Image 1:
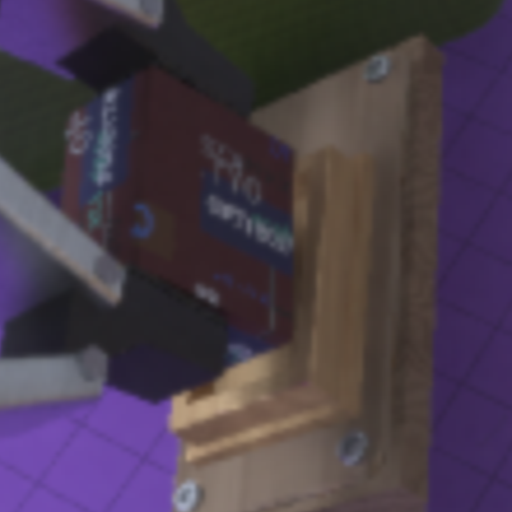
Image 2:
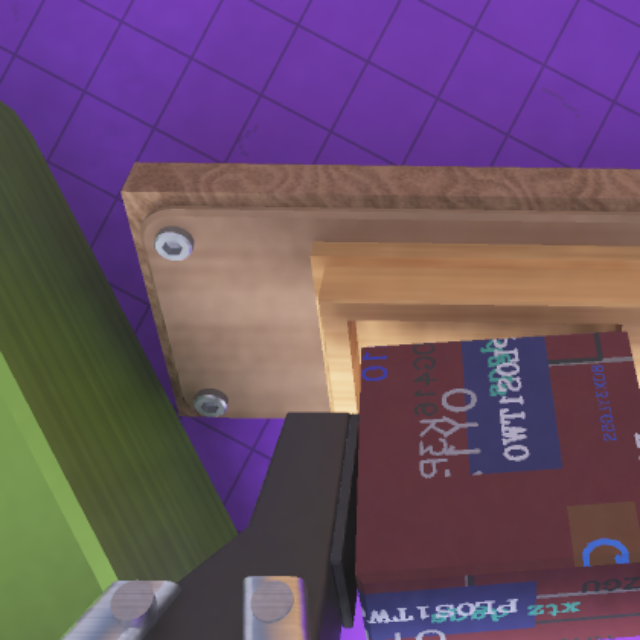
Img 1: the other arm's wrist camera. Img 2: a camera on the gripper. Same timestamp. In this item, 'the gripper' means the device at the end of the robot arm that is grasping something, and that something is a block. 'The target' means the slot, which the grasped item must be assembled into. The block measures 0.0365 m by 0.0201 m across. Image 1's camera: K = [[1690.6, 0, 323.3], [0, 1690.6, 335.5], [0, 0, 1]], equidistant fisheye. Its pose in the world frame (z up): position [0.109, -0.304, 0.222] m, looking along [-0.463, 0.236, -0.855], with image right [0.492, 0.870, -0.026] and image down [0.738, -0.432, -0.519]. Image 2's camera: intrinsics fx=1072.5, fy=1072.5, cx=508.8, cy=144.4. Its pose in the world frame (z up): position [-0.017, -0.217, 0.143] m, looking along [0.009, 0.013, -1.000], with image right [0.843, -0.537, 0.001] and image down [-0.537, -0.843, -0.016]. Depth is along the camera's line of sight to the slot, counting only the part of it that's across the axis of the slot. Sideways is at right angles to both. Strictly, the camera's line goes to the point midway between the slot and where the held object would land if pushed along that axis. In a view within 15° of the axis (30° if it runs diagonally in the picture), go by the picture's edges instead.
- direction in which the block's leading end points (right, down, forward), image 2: [-0.08, -0.64, 0.76]
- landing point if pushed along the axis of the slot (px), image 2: (495, 347)
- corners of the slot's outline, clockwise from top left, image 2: (347, 320), (622, 324), (611, 429), (358, 425)

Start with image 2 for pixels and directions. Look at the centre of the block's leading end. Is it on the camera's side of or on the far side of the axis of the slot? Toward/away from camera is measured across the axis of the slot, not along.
camera's side
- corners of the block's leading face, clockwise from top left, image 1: (217, 196), (294, 156), (292, 340), (211, 375)

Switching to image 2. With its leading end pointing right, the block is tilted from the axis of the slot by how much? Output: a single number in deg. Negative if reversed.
-5

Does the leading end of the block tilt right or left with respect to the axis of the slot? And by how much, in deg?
left, 5 deg
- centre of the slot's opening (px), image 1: (249, 285)

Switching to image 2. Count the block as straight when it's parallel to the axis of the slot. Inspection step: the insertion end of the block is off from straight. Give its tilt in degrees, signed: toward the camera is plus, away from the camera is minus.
4°

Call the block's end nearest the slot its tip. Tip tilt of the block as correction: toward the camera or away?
As correction, the tip should be tilted 4° away from the camera.
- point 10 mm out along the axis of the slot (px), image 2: (483, 430)
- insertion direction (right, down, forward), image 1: [0.63, 0.44, 0.65]
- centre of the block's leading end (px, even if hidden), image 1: (253, 264)
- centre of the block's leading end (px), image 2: (495, 380)
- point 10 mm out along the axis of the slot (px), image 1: (210, 257)
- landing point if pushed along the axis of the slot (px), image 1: (277, 281)
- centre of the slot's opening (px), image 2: (484, 377)
